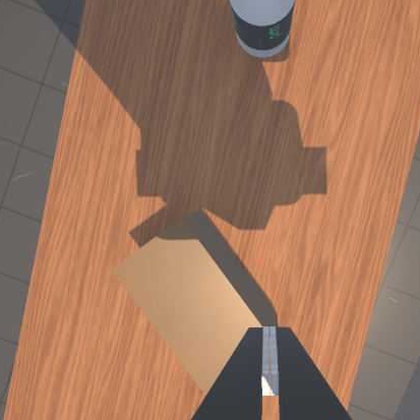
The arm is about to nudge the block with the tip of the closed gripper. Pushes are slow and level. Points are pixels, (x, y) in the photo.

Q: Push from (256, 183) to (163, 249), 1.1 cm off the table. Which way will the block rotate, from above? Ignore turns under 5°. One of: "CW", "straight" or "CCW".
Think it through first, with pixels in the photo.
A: In the photo, it goes mostly left.
The center of mass is at (204, 294). Projected to the push's height, it's at (209, 286).
The push's line passes above the center of mass.
Pushing left, above the center of mass, turns it counterclockwise.
Answer: CCW
